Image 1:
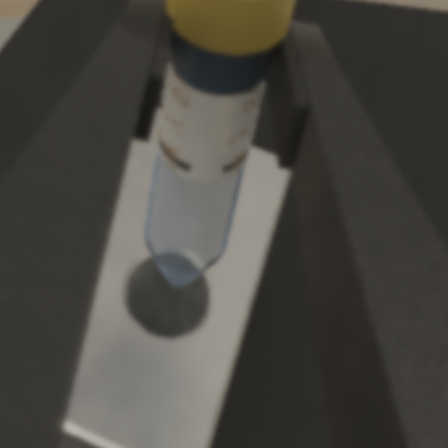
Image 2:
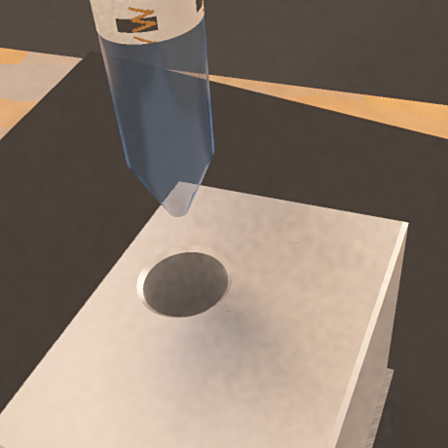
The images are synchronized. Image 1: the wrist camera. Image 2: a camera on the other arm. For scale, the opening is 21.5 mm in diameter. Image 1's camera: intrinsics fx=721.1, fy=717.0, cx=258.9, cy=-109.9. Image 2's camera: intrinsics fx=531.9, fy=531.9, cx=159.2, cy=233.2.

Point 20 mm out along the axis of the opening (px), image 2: (169, 219)
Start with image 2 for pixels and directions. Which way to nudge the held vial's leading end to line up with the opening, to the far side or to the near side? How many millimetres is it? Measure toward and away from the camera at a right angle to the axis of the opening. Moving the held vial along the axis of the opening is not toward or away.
6 mm to the near side
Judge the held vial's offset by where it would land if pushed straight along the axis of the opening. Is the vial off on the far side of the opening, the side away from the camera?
Yes
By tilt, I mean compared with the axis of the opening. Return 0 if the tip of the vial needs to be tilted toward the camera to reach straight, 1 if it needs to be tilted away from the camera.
0
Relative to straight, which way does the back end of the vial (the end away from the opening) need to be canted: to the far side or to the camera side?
Far side
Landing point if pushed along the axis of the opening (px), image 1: (165, 316)
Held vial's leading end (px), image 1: (178, 278)
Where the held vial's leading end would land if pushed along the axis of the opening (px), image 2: (189, 260)
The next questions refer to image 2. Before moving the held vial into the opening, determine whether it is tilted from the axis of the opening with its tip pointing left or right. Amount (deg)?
3° left
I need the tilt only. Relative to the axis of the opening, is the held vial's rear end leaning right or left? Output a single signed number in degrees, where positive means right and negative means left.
3
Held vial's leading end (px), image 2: (178, 210)
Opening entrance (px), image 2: (184, 279)
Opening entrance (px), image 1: (169, 290)
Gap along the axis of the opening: 17 mm
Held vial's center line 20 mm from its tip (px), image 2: (168, 140)
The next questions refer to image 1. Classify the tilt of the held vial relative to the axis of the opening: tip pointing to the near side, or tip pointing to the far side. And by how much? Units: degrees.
1° to the near side
